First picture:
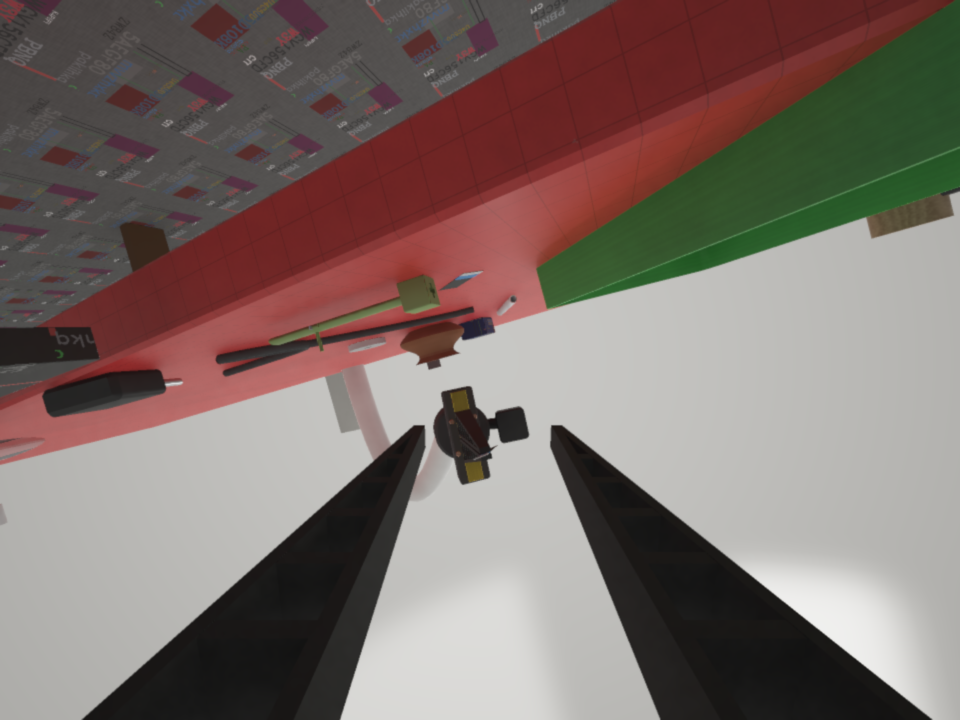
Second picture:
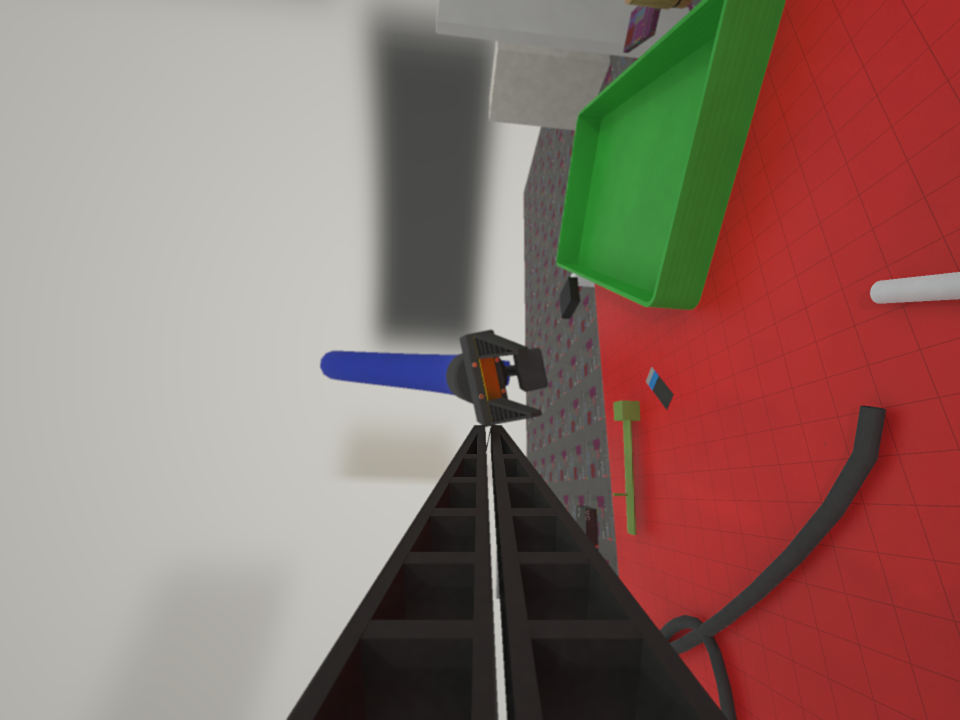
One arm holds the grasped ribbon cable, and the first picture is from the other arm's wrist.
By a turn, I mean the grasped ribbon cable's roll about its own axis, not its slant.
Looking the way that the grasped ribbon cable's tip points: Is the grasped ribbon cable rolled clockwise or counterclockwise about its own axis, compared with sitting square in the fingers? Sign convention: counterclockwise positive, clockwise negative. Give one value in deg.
-12
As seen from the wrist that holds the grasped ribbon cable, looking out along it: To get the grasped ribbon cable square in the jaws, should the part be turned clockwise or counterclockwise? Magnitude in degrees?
12 degrees counterclockwise
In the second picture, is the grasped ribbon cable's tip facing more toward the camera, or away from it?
away
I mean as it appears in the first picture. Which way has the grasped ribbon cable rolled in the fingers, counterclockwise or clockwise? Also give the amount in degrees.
12 degrees counterclockwise
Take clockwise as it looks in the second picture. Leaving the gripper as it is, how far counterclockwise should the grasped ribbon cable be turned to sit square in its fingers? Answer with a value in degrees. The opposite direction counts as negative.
+12
